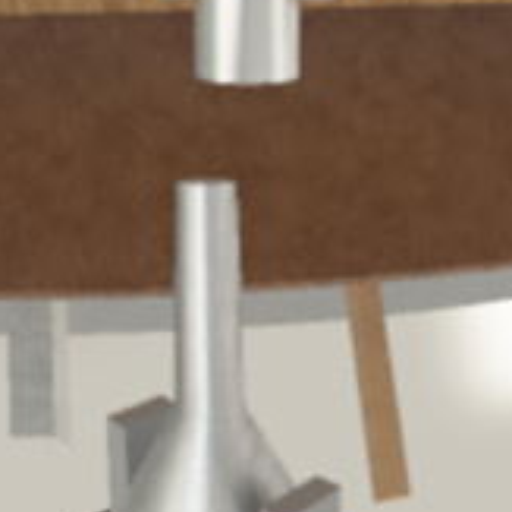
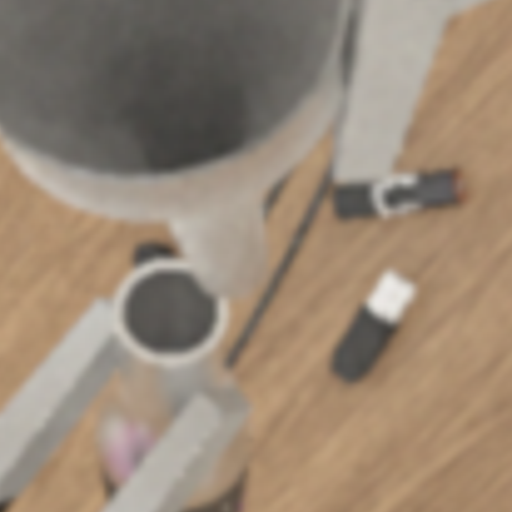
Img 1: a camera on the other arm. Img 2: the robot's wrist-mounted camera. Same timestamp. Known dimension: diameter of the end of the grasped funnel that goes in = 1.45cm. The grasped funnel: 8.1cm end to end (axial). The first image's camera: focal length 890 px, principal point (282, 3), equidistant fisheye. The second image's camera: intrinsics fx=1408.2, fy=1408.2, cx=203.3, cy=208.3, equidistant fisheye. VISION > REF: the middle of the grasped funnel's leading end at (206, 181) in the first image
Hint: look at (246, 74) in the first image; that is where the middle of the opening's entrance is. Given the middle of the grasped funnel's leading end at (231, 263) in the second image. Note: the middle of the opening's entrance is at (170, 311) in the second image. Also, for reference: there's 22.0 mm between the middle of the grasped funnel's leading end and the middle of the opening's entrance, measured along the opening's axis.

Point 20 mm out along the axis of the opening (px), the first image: (246, 179)
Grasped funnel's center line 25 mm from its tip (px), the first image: (207, 306)
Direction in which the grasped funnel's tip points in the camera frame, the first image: [-0.01, -0.99, 0.10]
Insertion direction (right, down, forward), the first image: [0.01, -1.00, -0.07]
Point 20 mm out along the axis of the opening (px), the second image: (169, 259)
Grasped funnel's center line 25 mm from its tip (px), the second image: (212, 203)
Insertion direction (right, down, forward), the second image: [-0.01, 0.47, 0.88]
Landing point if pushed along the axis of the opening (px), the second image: (227, 321)
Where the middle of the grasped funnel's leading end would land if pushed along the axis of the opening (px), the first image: (205, 70)
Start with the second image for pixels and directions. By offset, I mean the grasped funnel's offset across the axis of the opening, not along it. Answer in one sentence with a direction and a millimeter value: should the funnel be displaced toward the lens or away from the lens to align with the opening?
It should be displaced 1.6 mm away from the lens.
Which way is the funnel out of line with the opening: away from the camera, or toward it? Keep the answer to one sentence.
It is out of line toward the camera.
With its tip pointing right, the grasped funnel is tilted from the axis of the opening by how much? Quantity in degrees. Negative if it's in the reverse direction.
7
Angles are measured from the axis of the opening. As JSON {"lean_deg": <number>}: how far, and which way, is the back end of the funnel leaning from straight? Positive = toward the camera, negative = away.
{"lean_deg": 7}
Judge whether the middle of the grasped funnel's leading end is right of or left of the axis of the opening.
Right
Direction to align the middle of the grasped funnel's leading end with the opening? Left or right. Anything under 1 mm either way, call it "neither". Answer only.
Left
